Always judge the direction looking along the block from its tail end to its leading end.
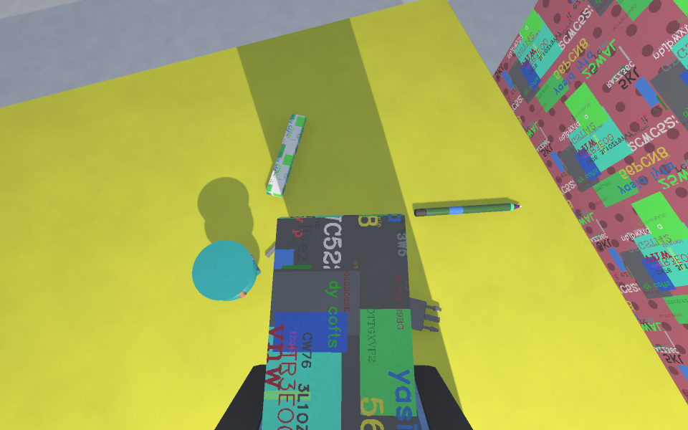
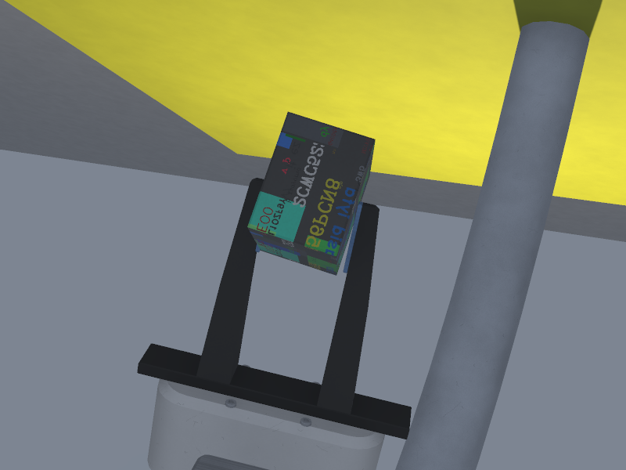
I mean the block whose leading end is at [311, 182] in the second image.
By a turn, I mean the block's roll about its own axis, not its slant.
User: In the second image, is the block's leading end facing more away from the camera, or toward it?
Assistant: toward
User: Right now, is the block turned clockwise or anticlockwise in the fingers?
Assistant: anticlockwise
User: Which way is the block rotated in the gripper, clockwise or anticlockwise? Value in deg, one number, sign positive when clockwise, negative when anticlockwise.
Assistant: -5
